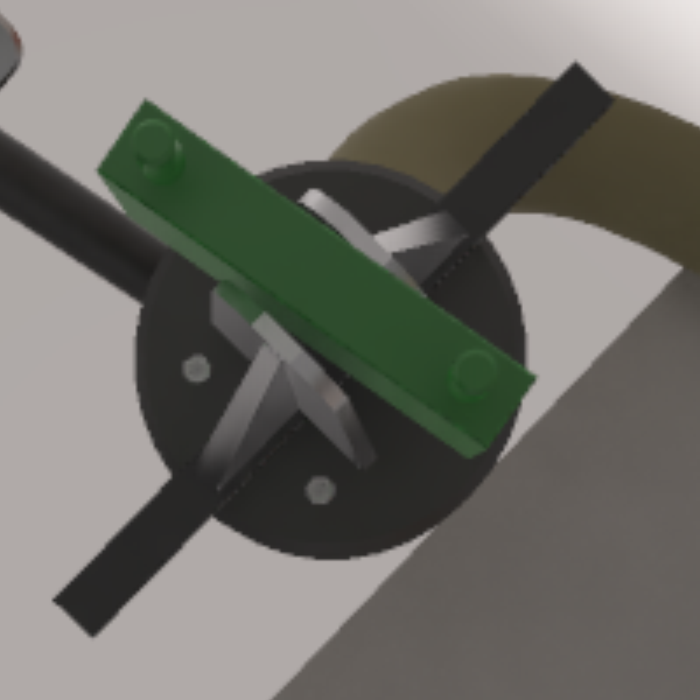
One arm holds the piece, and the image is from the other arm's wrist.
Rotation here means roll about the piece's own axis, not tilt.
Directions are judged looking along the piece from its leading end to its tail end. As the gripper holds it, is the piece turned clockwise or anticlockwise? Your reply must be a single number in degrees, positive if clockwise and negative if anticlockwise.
-9.0

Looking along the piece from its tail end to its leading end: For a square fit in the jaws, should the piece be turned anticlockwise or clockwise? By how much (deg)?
anticlockwise, 9.0°

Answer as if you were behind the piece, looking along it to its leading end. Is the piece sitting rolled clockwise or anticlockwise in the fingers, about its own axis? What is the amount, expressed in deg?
clockwise, 9.0°
